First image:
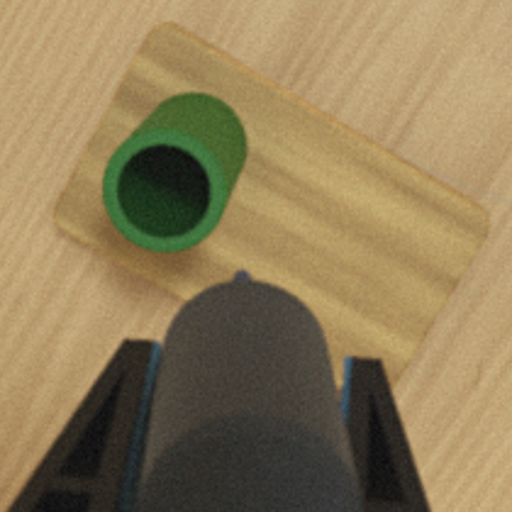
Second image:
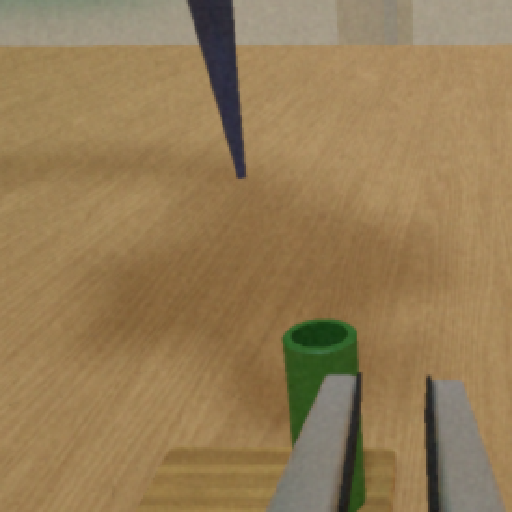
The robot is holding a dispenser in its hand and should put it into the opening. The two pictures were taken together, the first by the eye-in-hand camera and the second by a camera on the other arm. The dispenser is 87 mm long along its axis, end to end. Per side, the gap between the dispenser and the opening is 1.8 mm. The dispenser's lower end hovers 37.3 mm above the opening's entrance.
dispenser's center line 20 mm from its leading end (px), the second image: [223, 77]
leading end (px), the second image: [241, 177]
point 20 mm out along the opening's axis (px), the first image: [147, 217]
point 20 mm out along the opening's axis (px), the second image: [313, 251]
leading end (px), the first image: [242, 276]
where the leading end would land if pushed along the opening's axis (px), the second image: [259, 340]

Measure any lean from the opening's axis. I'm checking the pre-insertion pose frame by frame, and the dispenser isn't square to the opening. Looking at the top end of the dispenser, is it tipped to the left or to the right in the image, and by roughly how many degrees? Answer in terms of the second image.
To the left, about 3.9°

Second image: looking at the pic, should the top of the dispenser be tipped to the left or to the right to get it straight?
right
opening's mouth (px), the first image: [164, 191]
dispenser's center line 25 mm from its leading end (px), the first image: [243, 326]
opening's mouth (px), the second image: [319, 334]

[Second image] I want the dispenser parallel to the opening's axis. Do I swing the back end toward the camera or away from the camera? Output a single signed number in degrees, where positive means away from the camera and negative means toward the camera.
1.2
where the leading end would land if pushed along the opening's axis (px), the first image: [260, 220]

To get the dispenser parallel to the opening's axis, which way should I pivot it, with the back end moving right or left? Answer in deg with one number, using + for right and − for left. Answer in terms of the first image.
-4.0
